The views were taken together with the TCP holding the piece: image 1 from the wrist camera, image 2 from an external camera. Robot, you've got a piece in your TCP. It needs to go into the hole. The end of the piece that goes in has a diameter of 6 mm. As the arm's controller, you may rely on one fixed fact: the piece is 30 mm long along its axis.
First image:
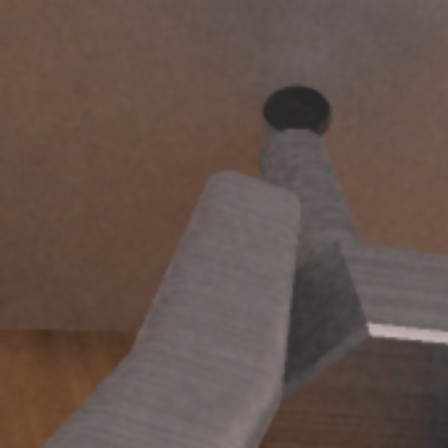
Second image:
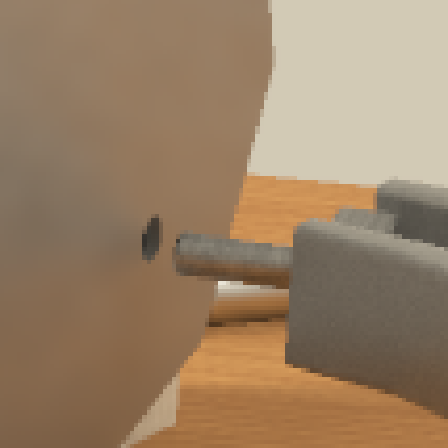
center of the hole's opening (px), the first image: (296, 116)
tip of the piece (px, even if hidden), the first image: (290, 151)
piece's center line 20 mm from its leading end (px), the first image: (346, 315)
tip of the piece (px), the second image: (176, 253)
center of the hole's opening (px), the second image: (152, 238)
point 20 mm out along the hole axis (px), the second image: (283, 264)
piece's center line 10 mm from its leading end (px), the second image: (247, 262)
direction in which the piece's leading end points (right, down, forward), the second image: [-0.98, -0.13, 0.12]
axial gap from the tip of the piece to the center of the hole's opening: 4 mm
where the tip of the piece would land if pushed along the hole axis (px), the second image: (151, 248)
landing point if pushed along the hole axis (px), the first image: (289, 127)
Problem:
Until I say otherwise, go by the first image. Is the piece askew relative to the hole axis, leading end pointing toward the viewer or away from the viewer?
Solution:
toward
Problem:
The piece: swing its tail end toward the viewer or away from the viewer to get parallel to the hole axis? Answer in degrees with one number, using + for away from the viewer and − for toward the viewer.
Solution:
-5.2
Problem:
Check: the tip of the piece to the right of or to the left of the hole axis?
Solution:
left
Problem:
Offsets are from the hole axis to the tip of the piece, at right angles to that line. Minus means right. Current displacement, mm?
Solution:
1 mm
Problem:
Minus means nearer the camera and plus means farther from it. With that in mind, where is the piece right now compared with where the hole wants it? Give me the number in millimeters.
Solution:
+1 mm
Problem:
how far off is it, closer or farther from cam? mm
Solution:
farther, 1 mm
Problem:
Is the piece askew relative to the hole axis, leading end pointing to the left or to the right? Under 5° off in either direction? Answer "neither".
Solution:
left
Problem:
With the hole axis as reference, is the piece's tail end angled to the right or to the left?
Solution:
right
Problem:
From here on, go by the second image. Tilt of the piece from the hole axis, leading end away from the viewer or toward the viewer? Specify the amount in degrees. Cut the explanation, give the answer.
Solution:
11.8° toward
